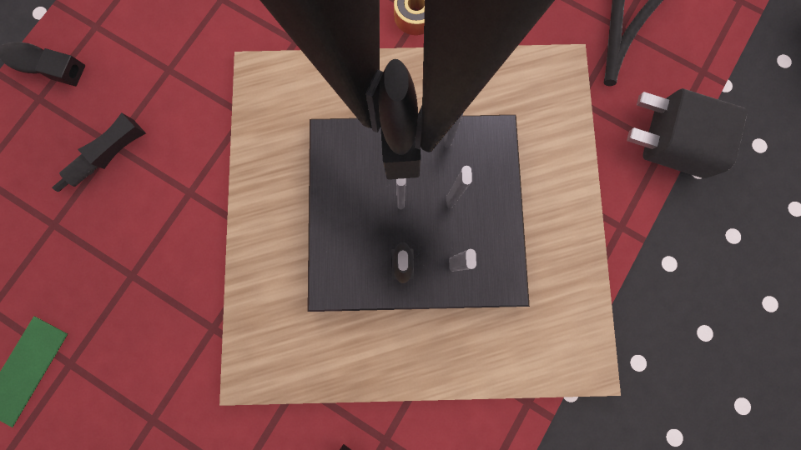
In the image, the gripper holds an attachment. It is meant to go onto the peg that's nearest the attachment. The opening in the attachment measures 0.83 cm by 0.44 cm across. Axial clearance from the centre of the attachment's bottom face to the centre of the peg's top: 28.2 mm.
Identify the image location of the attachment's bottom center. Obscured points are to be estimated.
(401, 157)
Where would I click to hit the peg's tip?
(401, 176)
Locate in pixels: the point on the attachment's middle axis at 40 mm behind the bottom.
(397, 92)
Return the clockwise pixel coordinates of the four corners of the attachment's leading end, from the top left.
(383, 137), (416, 134), (419, 177), (386, 180)
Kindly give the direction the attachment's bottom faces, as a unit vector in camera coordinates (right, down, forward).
[0.03, 0.17, 0.98]
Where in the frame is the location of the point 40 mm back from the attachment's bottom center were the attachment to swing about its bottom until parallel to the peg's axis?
(402, 97)
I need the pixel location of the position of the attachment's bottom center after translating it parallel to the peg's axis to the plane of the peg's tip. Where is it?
(401, 180)
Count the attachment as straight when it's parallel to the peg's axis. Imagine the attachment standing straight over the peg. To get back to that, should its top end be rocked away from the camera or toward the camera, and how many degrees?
Toward the camera, 2 degrees.
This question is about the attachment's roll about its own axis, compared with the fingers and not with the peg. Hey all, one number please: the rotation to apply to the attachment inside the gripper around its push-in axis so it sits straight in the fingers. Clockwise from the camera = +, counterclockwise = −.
27°
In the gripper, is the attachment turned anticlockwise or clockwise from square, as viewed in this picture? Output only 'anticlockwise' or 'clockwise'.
anticlockwise
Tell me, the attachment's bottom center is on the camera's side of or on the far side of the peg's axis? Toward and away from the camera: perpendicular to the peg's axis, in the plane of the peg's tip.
camera's side
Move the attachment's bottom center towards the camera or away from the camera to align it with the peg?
away
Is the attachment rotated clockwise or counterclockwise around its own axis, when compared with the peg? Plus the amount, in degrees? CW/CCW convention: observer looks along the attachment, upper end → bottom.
counterclockwise, 2°
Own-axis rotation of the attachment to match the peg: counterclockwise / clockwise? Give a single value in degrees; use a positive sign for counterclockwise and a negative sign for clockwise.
-2
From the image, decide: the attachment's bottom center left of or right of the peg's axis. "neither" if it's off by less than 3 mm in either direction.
neither
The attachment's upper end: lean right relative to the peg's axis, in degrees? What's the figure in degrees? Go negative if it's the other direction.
-2
